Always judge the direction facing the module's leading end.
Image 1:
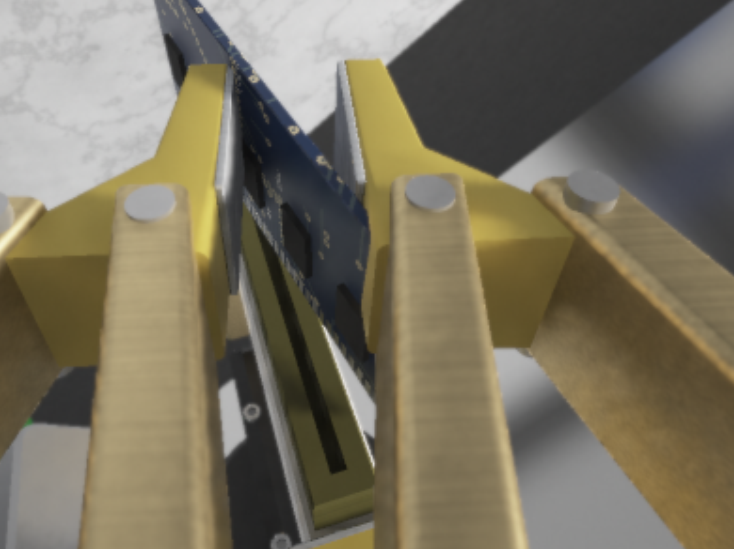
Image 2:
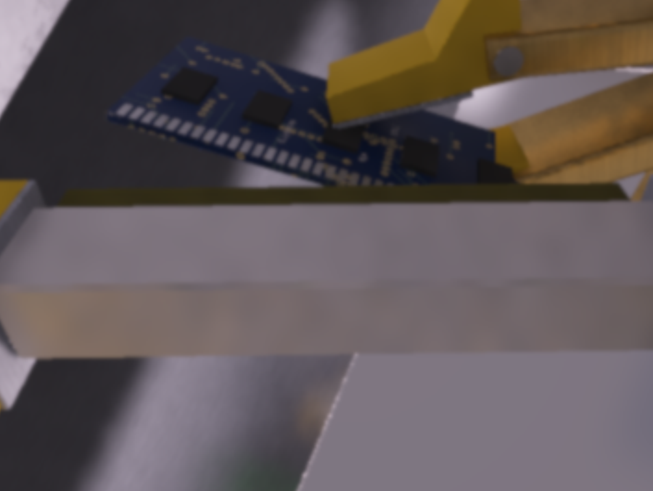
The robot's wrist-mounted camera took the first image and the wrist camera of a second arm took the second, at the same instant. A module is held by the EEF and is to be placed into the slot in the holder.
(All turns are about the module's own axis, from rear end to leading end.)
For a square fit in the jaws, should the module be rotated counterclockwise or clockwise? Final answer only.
Counterclockwise
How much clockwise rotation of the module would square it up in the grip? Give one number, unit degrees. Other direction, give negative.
-28
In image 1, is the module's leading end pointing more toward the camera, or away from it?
Away
